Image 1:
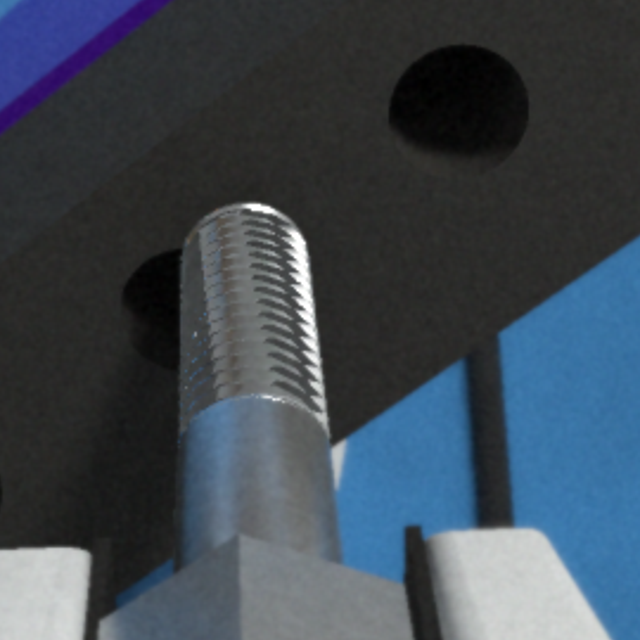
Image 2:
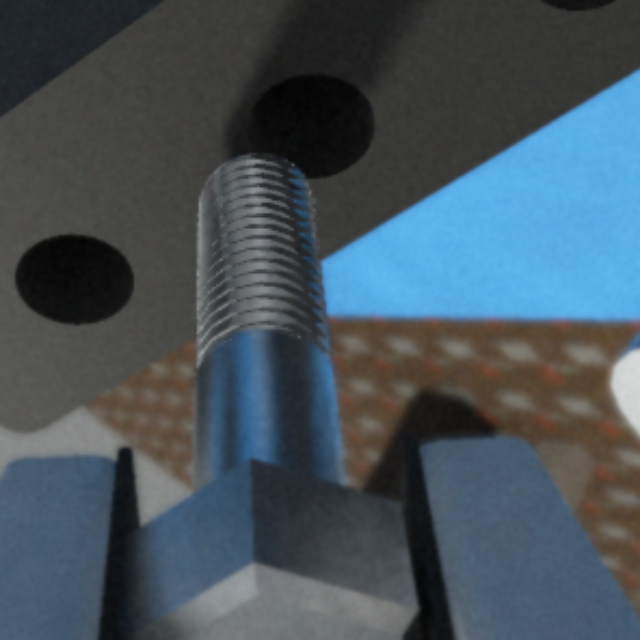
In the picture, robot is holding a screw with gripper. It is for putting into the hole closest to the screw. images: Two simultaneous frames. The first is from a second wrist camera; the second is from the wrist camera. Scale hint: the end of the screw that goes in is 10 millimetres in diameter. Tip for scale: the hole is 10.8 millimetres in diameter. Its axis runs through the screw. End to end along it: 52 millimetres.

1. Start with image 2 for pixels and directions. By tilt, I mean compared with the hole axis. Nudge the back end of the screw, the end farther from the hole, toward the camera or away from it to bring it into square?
Away from it
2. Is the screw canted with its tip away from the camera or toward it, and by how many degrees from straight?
Tip away from the camera, 7.3°
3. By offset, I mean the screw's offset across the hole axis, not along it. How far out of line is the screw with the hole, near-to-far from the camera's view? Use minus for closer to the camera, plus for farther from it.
+5.4 mm
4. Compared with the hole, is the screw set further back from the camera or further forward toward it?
Further back
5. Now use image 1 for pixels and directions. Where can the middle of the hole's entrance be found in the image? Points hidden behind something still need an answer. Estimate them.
(187, 310)
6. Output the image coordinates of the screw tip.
(245, 255)
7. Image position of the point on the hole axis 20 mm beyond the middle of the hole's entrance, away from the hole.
(179, 432)
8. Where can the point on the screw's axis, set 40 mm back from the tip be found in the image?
(260, 619)
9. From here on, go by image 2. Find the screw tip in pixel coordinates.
(256, 200)
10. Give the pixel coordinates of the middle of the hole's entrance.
(311, 127)
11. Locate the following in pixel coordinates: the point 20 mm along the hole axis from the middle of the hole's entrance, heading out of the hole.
(328, 282)
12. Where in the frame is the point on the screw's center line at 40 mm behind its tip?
(270, 533)
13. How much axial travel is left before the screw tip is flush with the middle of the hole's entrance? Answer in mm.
2.5 mm
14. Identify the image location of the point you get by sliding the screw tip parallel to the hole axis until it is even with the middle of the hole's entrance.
(255, 183)
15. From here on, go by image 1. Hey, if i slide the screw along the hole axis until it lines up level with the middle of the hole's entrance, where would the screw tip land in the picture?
(245, 244)
